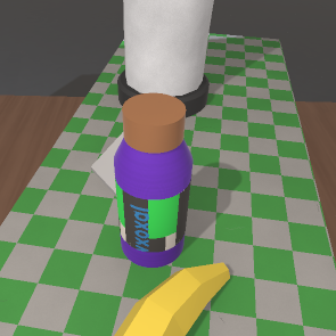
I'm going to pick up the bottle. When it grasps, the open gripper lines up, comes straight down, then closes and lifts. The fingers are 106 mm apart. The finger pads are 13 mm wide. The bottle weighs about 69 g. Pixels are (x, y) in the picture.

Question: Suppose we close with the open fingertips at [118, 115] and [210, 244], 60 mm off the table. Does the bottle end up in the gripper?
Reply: Yes.
